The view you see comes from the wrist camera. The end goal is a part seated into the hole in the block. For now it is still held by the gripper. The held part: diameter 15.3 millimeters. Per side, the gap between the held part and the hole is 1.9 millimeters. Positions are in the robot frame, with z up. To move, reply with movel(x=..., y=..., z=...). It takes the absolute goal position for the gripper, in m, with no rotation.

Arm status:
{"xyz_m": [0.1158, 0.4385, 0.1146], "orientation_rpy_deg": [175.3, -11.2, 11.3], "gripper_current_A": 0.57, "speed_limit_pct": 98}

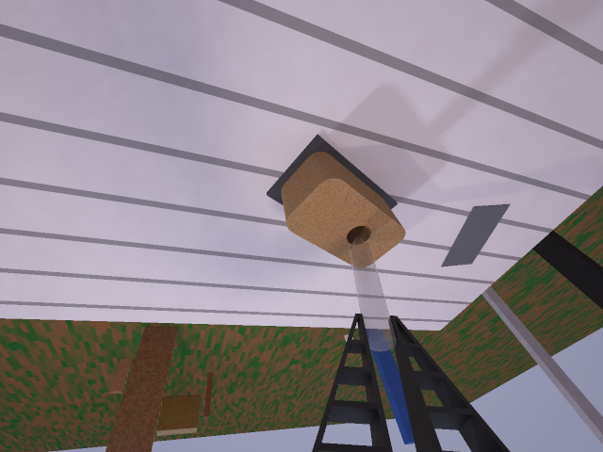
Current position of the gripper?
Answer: [0.1158, 0.4385, 0.1146]

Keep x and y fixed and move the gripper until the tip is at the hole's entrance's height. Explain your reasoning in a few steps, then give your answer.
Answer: Now at [0.1158, 0.4385, 0.1146]
Move by [0.0000, 0.0000, -0.0005]
x: 0.1158 + 0.0000 = 0.1158
y: 0.4385 + 0.0000 = 0.4385
z: 0.1146 - 0.0005 = 0.1141
Final answer: movel(x=0.1158, y=0.4385, z=0.1141)
